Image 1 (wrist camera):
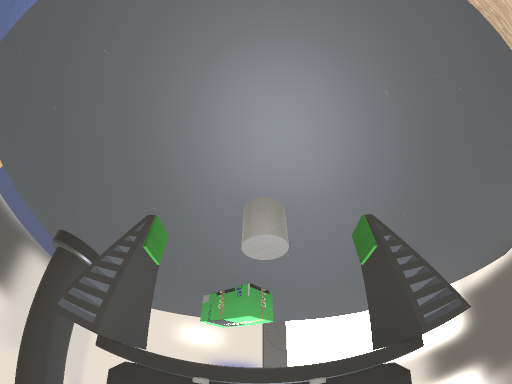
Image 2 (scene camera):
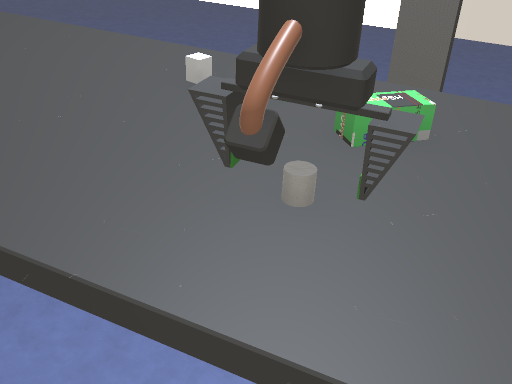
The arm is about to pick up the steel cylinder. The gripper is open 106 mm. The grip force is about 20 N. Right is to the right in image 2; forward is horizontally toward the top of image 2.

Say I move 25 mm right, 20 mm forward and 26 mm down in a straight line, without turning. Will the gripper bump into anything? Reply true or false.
false
